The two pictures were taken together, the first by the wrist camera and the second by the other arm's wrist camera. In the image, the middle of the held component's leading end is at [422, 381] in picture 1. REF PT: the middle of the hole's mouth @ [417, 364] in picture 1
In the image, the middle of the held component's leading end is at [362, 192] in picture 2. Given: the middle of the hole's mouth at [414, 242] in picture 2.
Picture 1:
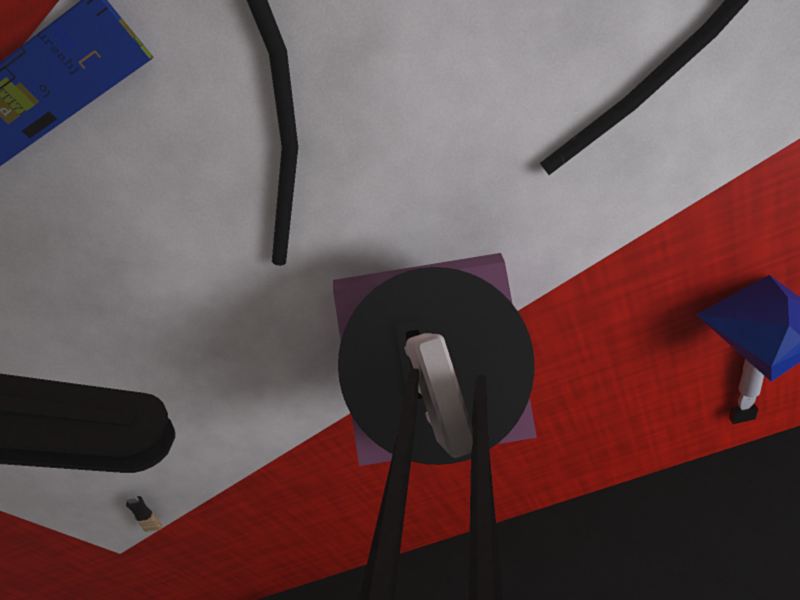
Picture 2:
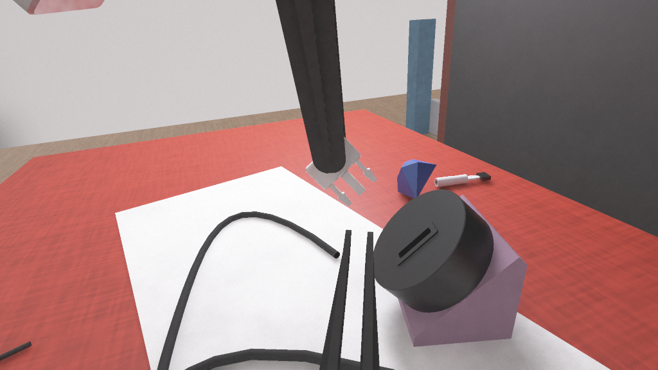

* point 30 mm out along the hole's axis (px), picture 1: [418, 366]
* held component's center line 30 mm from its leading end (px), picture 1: [442, 393]
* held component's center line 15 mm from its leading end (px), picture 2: [345, 175]
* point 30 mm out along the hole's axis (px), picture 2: [383, 217]
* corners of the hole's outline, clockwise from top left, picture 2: [398, 253], [428, 227], [431, 231], [400, 258]
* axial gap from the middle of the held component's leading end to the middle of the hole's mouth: 53.3 mm
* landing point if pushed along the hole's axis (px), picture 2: [418, 238]
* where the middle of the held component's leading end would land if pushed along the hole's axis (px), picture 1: [420, 373]
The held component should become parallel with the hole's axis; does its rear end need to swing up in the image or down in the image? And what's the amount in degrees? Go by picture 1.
up, 3 degrees
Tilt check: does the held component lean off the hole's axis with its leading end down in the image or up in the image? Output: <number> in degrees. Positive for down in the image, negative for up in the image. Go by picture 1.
-3
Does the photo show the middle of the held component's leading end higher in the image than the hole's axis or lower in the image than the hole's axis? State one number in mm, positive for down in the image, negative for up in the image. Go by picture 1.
3.9
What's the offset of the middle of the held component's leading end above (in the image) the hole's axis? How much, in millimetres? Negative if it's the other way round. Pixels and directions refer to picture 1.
-3.9
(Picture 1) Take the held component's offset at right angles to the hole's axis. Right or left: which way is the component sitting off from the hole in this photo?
right
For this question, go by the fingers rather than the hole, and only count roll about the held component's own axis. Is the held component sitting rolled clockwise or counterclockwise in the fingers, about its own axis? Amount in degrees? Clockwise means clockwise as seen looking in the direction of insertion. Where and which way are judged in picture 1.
counterclockwise, 22 degrees
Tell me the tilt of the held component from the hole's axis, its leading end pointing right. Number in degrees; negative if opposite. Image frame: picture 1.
-9
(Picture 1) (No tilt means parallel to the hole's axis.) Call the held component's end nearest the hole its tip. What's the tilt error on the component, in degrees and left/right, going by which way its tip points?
9° left
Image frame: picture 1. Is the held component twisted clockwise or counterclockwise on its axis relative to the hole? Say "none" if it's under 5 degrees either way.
counterclockwise
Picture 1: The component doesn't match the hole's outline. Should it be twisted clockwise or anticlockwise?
clockwise
